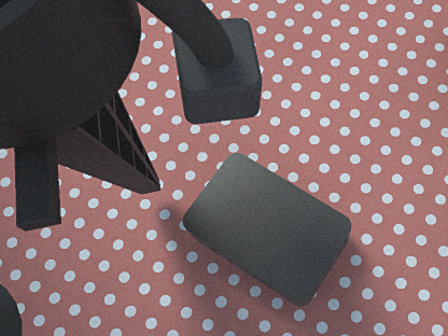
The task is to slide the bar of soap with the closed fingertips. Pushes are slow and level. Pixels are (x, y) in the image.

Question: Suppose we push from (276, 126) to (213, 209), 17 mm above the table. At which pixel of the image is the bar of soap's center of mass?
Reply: (268, 228)

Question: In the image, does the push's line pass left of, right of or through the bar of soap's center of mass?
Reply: Left of it

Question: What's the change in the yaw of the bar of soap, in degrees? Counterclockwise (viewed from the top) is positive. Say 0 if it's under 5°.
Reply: 38
